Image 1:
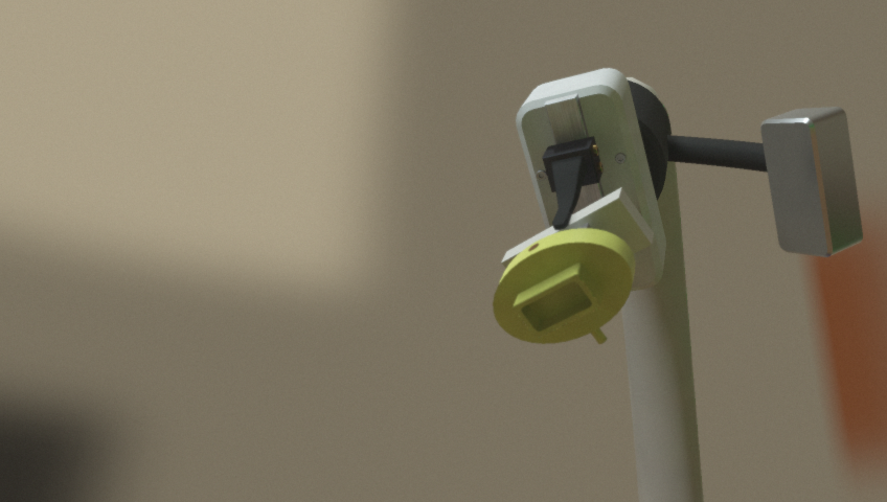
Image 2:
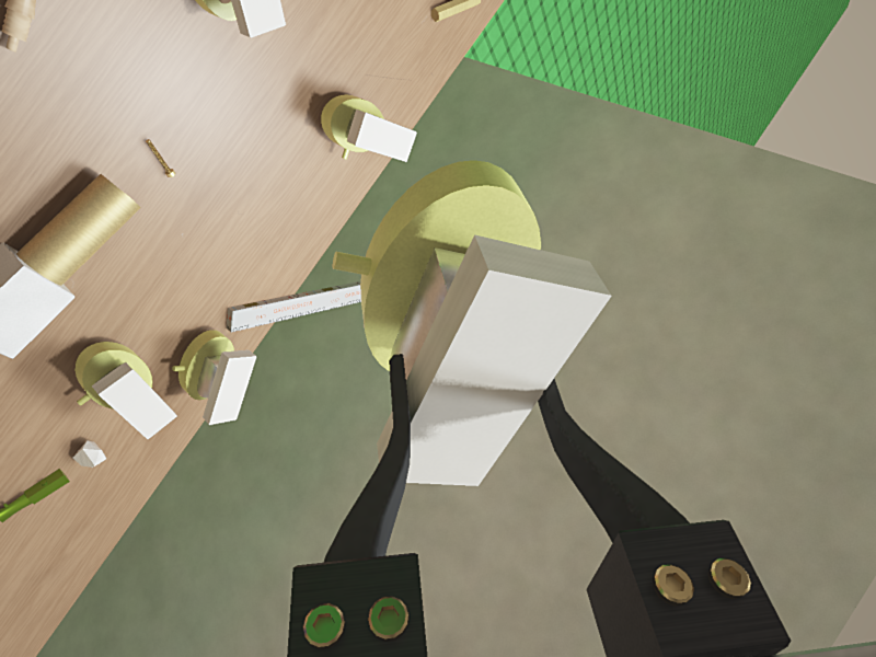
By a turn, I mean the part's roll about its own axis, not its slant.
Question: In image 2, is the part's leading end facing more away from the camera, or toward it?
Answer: Away
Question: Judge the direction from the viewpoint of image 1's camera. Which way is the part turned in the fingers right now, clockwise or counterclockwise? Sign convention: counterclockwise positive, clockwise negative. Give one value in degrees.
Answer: 19
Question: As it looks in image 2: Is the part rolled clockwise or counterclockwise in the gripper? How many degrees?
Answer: Clockwise, 19°
